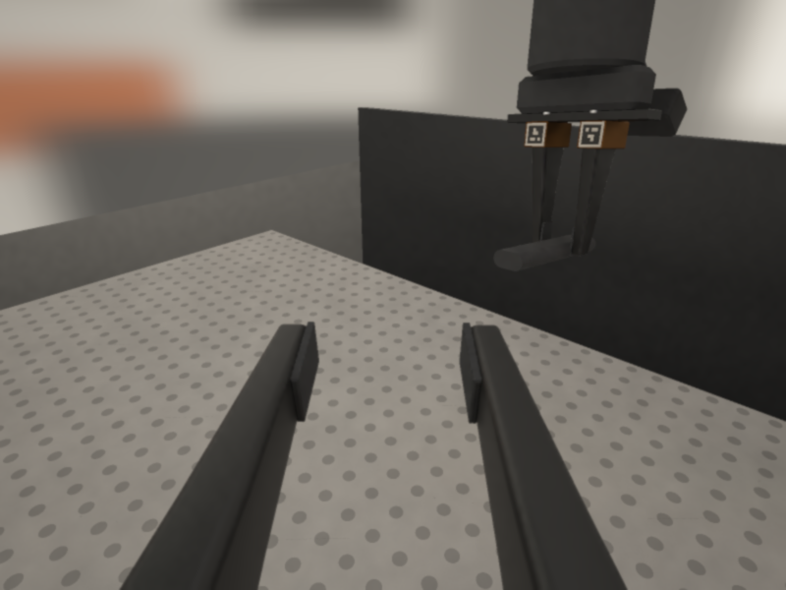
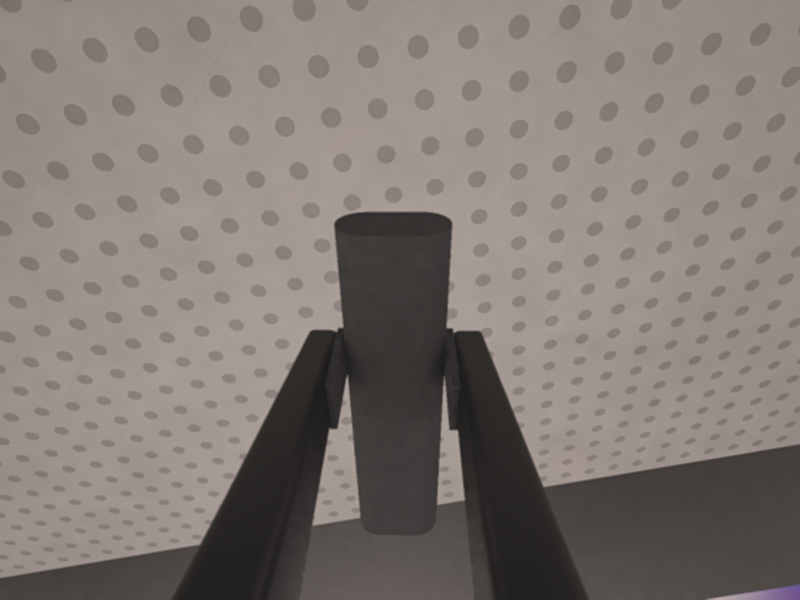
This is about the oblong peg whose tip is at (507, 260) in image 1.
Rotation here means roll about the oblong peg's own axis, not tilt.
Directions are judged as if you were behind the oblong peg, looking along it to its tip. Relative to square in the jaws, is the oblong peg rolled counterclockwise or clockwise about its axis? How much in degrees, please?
1 deg counterclockwise
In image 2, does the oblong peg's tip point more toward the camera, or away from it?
Away
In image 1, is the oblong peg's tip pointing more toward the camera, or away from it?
Toward
